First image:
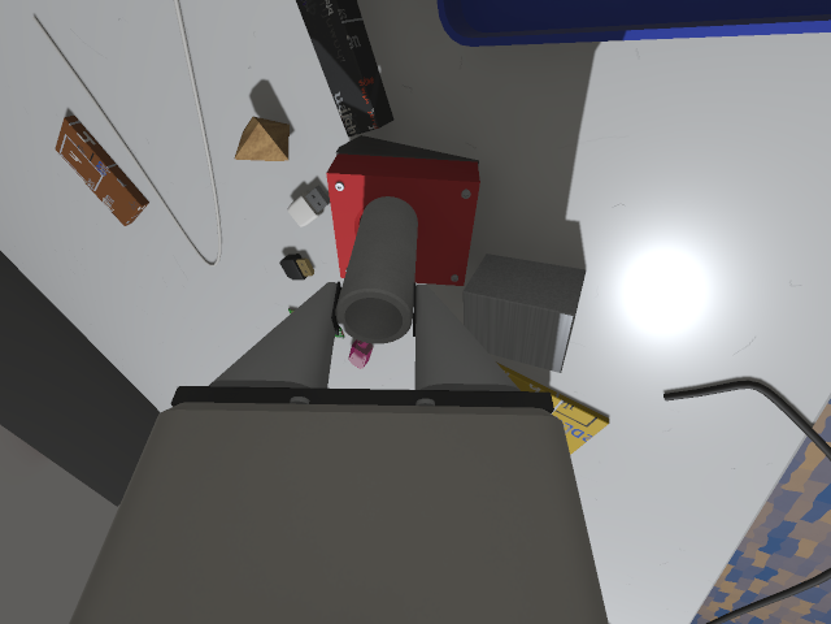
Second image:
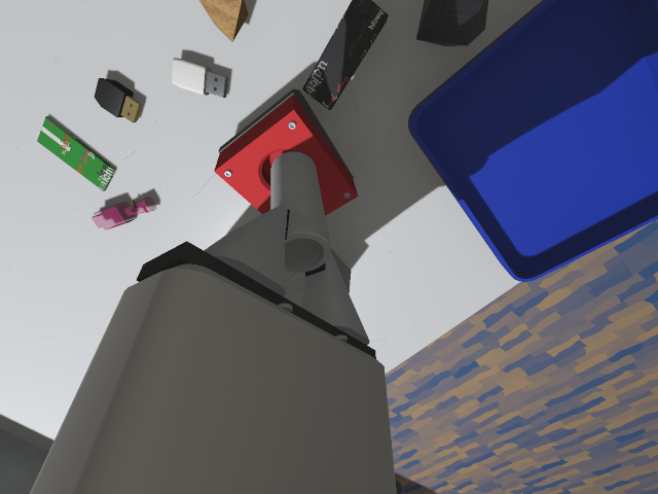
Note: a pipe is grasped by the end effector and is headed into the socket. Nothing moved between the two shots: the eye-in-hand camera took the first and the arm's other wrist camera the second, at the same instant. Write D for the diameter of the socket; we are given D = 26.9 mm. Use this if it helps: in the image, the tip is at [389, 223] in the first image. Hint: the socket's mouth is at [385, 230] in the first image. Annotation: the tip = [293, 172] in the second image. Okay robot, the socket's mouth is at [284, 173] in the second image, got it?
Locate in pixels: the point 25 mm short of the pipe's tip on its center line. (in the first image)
[384, 253]
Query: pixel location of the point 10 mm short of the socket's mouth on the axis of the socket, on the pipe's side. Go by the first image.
[383, 242]
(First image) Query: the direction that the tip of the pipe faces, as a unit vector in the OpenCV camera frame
[0.03, -0.68, 0.73]
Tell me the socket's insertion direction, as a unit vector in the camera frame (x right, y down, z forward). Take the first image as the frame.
[0.07, -0.69, 0.72]
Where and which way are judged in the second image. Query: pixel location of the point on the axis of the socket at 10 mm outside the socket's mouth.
[284, 182]
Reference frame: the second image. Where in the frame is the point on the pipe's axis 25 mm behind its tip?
[296, 198]
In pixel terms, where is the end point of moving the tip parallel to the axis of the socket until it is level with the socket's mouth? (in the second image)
[293, 171]
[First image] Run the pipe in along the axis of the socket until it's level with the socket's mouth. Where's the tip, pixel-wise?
[390, 221]
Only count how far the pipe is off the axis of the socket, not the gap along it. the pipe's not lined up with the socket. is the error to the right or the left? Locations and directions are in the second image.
to the right
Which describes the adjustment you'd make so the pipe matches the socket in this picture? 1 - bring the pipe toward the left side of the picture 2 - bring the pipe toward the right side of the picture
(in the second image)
1
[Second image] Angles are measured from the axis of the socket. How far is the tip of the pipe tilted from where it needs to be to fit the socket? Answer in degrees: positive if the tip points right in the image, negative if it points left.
-2°
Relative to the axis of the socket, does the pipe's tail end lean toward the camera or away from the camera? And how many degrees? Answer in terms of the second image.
1 degree away
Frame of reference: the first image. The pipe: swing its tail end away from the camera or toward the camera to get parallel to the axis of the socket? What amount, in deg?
1 degree away
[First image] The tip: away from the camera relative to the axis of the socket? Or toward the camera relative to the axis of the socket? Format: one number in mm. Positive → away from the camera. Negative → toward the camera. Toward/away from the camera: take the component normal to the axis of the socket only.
-5
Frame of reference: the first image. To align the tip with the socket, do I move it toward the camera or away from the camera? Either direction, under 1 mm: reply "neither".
Away
